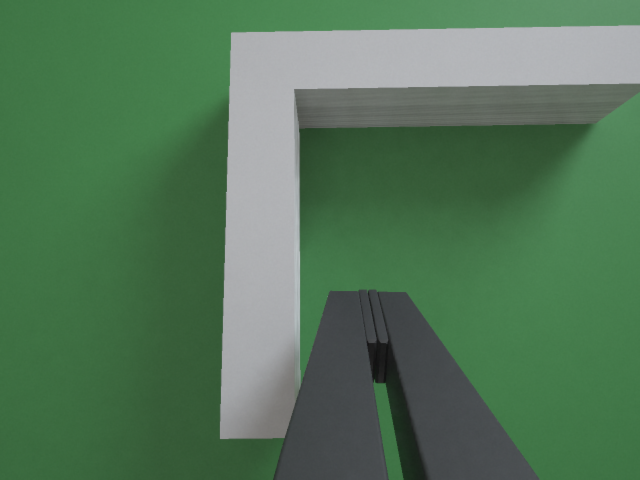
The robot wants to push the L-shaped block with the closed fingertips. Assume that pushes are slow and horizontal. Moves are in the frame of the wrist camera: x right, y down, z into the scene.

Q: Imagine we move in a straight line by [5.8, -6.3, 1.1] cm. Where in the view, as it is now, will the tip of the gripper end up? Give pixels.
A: [584, 60]

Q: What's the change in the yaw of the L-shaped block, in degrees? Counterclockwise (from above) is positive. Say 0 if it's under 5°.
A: 10
